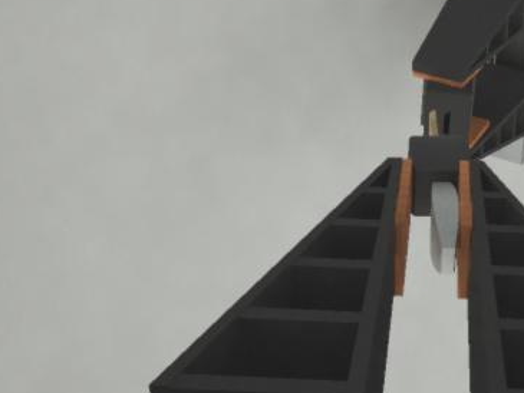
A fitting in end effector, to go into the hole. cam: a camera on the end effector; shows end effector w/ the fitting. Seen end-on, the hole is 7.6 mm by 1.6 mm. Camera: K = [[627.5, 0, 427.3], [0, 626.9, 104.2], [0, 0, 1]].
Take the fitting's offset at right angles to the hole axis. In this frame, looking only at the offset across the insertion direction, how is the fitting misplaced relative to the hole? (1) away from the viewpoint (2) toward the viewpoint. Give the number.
2
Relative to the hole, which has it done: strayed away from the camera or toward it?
toward
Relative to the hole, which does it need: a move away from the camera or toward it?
away
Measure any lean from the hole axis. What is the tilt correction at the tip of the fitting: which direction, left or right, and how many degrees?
Right, 5°
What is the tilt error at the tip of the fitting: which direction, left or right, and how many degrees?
Left, 5°
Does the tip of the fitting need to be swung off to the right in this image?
Yes.
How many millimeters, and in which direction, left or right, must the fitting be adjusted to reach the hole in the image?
3.7 mm, right
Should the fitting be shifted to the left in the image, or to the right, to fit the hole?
It should be shifted to the right.
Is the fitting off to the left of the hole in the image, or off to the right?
It's off to the left.
